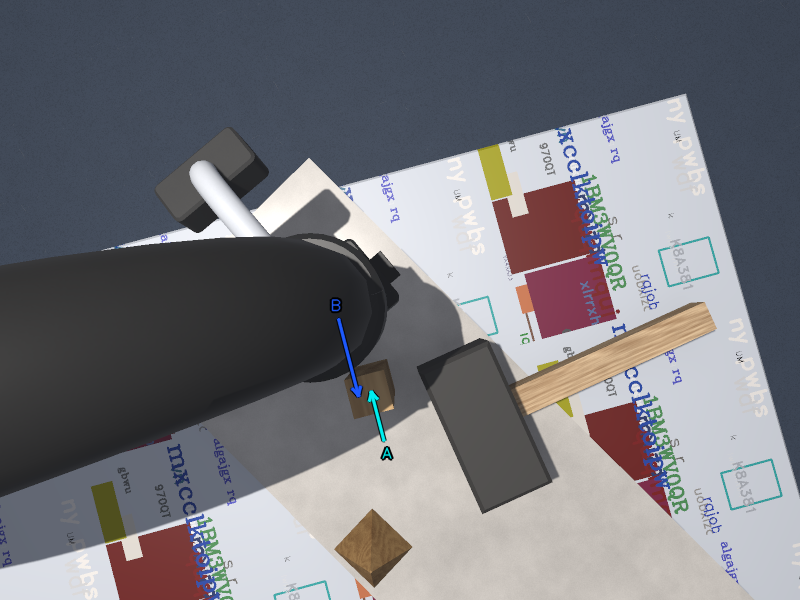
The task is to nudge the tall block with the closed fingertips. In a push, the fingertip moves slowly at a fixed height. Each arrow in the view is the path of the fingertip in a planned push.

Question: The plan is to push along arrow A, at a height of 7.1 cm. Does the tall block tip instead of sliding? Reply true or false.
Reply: true
